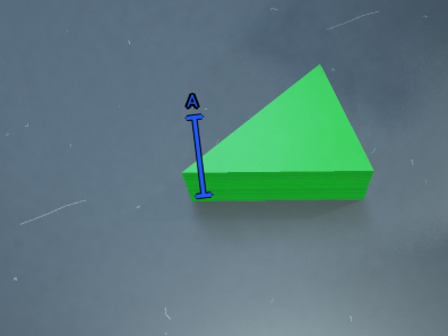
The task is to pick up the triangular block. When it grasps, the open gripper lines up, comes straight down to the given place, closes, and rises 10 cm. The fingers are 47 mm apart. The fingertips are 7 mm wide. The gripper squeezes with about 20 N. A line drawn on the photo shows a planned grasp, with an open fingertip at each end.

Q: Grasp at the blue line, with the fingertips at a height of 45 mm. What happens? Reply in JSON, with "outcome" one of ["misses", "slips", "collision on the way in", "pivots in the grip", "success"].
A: {"outcome": "misses"}
